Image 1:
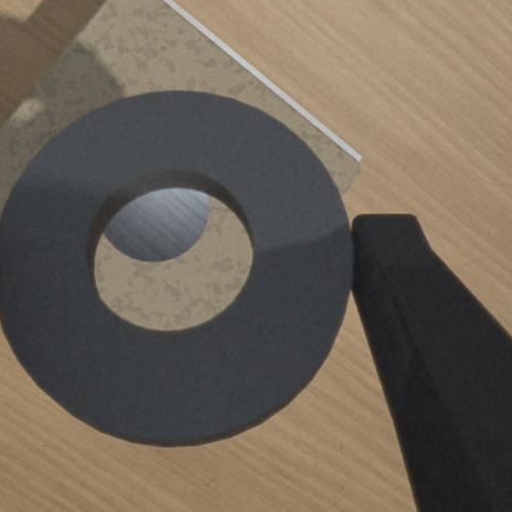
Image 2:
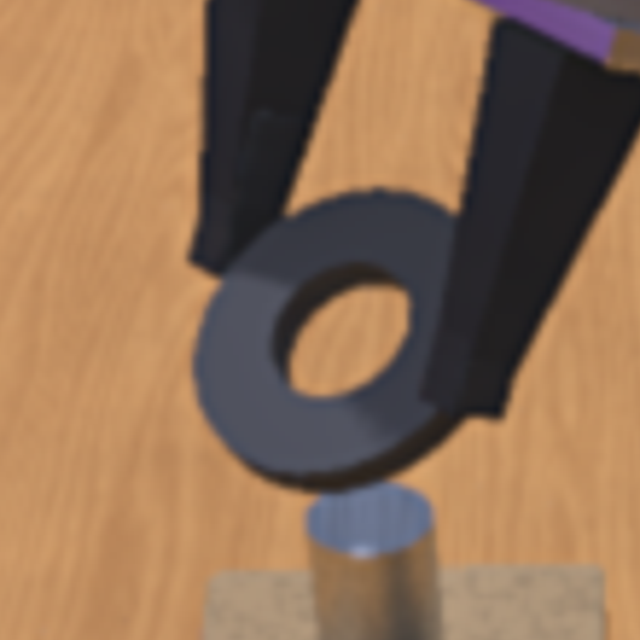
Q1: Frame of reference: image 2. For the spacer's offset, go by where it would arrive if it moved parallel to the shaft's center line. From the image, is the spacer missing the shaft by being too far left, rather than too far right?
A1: No

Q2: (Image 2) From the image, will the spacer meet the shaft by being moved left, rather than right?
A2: Yes

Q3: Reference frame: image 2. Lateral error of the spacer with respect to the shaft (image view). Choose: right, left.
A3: Right

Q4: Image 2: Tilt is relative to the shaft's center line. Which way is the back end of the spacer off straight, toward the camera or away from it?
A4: Toward the camera, by 22°.

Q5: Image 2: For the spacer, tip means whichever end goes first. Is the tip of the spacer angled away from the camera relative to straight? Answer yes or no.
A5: yes

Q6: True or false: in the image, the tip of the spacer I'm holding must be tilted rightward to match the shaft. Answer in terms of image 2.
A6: False

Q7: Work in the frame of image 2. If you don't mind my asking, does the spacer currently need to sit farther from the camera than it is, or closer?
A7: closer

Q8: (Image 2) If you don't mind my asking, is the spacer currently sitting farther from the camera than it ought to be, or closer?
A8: farther

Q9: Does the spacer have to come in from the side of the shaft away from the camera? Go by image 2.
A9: Yes
